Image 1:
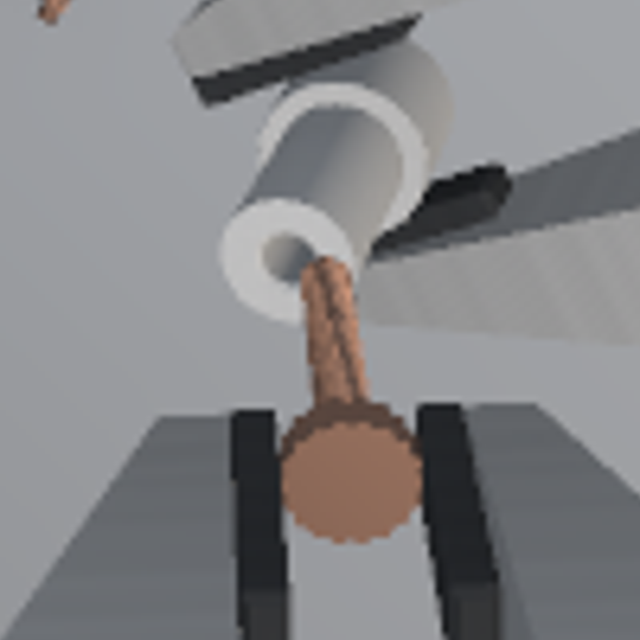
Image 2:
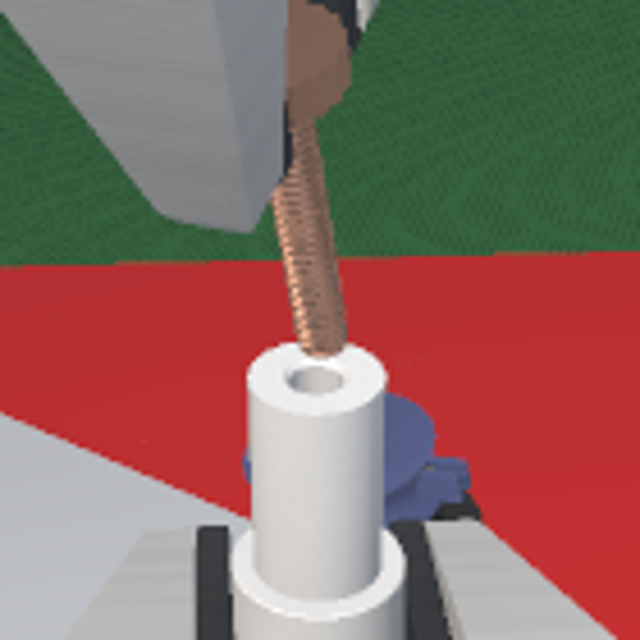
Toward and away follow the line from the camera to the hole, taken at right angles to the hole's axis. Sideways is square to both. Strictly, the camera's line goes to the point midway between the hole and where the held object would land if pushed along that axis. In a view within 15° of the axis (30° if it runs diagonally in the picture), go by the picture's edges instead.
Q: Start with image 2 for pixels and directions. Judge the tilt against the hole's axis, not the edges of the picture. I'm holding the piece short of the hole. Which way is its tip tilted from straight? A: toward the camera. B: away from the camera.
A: B

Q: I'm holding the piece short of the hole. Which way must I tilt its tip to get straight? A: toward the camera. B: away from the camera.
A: A

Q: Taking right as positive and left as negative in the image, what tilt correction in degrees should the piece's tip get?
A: -6°

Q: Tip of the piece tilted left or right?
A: Right

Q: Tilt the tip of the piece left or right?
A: Left

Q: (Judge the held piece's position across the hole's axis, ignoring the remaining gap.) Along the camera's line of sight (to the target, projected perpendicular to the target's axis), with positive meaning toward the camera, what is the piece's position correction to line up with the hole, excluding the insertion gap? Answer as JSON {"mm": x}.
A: {"mm": -4}

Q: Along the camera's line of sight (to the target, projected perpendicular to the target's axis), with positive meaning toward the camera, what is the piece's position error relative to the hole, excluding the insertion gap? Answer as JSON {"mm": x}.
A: {"mm": 4}

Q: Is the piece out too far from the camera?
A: No
